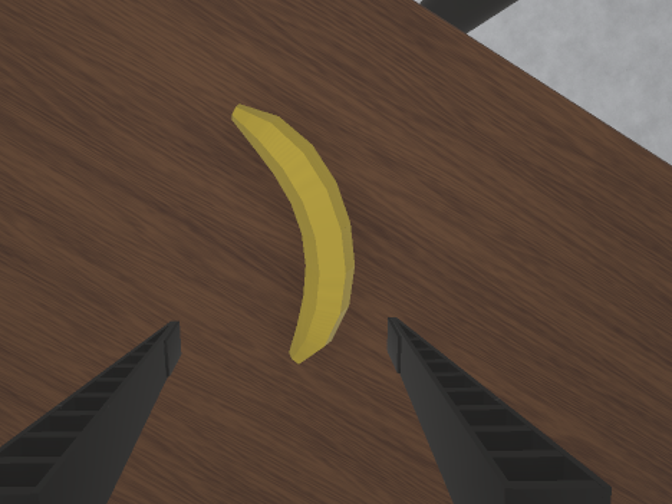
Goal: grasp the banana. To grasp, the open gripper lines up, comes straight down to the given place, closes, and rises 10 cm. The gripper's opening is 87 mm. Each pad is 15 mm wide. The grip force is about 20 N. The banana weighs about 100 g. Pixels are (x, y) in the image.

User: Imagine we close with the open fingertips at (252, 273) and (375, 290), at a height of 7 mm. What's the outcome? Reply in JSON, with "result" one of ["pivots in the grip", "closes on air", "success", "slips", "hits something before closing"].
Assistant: {"result": "success"}
